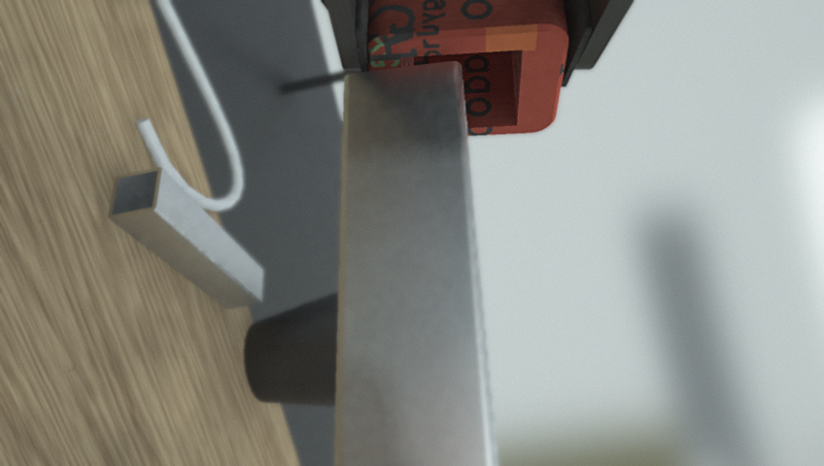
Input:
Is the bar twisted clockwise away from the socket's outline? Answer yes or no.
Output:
No
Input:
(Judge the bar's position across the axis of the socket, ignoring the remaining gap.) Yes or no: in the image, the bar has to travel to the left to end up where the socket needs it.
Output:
No
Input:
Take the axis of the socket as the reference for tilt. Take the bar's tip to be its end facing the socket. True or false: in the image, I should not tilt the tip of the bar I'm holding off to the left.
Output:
True
